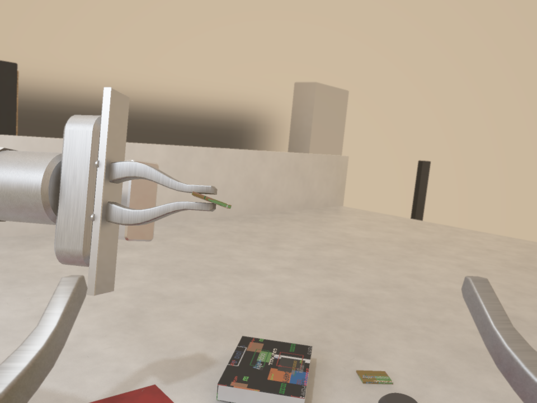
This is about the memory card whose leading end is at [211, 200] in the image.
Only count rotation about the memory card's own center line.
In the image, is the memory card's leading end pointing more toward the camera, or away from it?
toward

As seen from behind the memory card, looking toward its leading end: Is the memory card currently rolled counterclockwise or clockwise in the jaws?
counterclockwise

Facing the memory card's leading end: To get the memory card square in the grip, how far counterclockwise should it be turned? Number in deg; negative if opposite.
15.9

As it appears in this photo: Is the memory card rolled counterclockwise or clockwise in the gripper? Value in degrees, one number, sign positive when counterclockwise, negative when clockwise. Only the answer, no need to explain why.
-15.9

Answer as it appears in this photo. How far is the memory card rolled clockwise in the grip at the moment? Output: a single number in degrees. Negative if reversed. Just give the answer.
15.9
